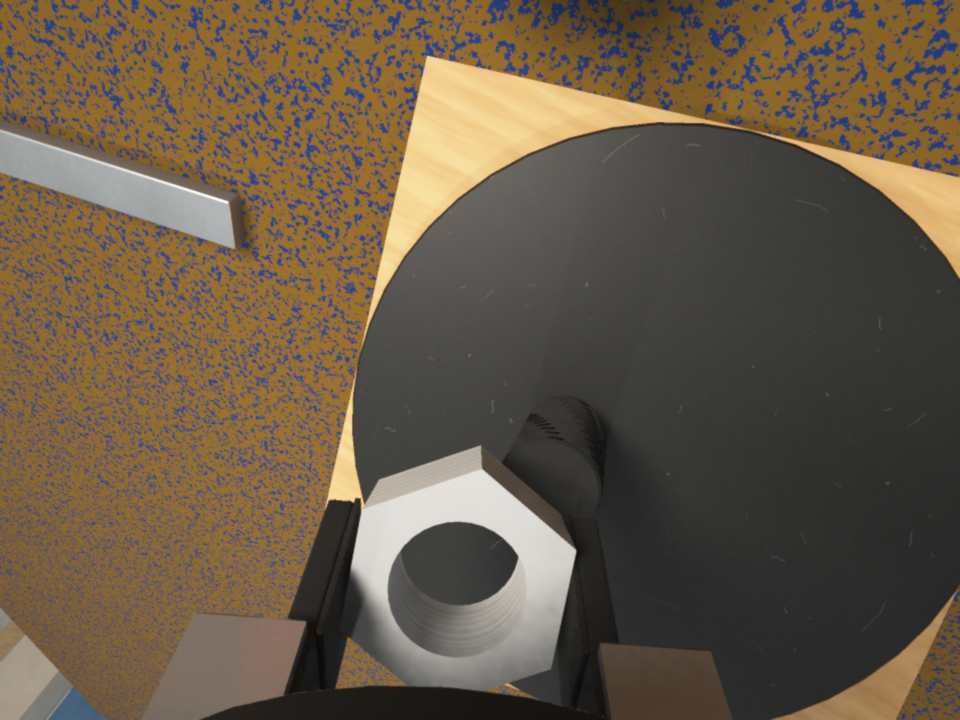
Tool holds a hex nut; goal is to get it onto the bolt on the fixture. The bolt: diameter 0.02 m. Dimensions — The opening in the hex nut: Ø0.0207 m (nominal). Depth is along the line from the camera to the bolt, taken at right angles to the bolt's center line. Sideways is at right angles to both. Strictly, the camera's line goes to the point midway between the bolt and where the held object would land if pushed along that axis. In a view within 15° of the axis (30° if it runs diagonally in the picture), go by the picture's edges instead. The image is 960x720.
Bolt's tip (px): [548, 490]
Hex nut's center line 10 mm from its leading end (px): [458, 571]
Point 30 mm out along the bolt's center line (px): [524, 568]
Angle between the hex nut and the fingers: 25 deg
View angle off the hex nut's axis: 21 deg
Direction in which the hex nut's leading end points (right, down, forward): [-0.01, -0.07, 1.00]
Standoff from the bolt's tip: 10 mm
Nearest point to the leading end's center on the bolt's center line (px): [541, 511]
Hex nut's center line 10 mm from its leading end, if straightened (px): [444, 575]
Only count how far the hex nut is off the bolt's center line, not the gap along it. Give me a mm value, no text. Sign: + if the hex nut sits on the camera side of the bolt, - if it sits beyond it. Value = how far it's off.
-13
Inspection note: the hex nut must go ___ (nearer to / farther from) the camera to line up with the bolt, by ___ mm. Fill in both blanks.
Nearer to, 13 mm
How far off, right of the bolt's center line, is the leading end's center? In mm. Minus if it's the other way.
-10
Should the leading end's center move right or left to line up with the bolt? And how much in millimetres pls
10 mm right
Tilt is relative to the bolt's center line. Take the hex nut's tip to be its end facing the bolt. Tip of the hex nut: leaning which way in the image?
Left
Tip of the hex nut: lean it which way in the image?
Right
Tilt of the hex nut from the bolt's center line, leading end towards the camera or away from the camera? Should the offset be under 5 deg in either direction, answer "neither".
Away
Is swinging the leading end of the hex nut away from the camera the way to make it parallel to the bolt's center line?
No
